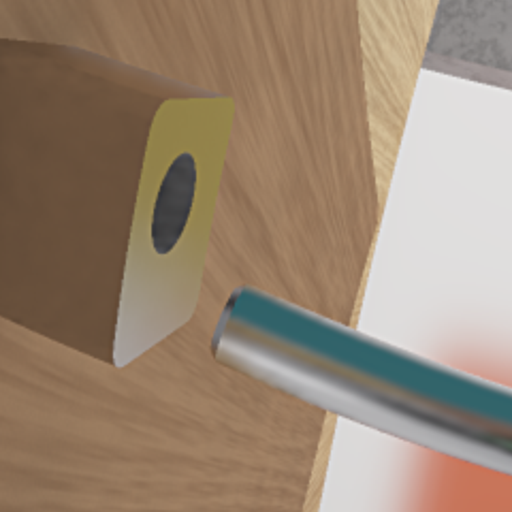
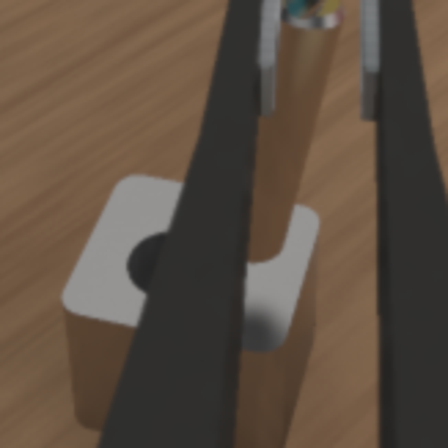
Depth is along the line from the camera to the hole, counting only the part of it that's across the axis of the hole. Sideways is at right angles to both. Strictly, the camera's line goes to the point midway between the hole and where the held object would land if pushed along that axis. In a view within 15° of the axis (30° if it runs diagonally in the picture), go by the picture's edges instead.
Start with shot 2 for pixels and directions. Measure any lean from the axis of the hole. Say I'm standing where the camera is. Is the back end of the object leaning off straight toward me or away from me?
Away
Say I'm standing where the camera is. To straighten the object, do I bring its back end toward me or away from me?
Toward
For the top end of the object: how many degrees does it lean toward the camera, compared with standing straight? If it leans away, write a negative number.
-2.2°
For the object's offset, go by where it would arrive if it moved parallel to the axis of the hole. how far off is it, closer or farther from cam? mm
closer, 5.4 mm
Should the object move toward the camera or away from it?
away
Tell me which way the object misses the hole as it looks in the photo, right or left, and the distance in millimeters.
Right, 11.6 millimeters
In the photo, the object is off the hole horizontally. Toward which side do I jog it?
The left side
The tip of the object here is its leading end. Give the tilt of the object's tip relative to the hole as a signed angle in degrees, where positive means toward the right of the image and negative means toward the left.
-10.6°
